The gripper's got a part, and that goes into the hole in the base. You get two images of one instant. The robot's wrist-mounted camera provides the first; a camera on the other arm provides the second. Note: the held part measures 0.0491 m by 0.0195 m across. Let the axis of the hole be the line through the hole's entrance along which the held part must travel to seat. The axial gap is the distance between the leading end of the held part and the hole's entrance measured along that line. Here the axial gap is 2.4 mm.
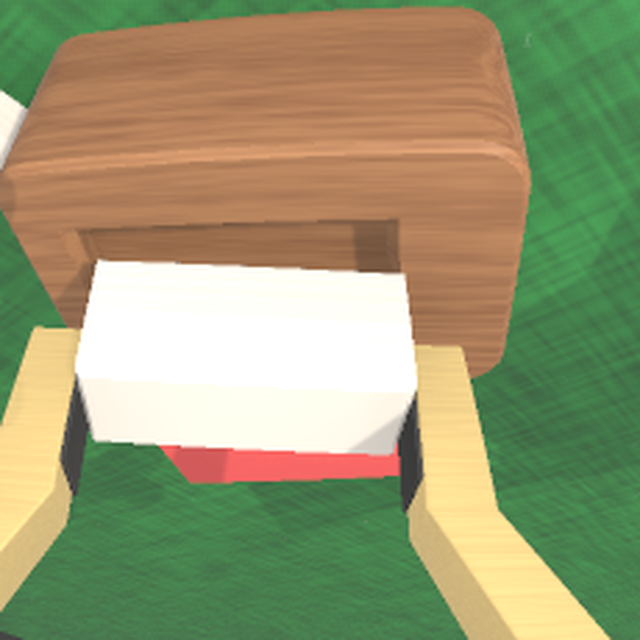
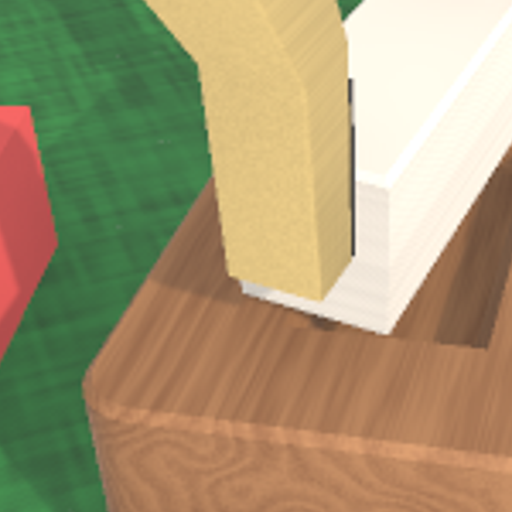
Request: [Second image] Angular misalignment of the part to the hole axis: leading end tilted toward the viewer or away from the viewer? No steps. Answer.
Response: Away
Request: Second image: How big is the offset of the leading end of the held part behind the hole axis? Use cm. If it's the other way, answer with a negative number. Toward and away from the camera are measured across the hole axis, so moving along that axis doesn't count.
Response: -0.1
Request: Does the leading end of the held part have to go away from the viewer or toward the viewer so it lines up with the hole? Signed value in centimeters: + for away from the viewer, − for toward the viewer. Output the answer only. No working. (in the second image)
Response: 0.1
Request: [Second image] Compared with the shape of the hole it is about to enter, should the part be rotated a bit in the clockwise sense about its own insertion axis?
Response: No
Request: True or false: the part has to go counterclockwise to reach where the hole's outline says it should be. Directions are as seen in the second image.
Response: True.
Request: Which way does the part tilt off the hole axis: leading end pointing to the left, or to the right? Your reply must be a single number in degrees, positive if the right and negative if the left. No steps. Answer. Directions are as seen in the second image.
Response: -2
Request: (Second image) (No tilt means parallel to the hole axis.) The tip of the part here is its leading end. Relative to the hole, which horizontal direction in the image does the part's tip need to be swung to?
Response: Right
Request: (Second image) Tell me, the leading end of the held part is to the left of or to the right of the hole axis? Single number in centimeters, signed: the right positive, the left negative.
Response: -0.5
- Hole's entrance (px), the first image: (233, 275)
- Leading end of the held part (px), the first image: (249, 302)
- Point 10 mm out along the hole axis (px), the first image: (226, 323)
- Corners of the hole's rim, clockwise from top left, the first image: (71, 238), (386, 228), (389, 312), (109, 314)
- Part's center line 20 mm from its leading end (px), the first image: (244, 402)
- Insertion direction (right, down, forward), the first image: [0.13, -0.82, 0.56]
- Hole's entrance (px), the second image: (429, 217)
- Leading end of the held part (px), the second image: (393, 207)
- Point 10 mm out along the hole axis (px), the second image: (428, 152)
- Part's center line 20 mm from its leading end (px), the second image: (395, 77)
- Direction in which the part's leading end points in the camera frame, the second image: [-0.02, 0.73, 0.69]
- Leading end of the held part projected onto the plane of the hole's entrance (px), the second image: (393, 223)
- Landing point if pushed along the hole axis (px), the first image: (251, 291)
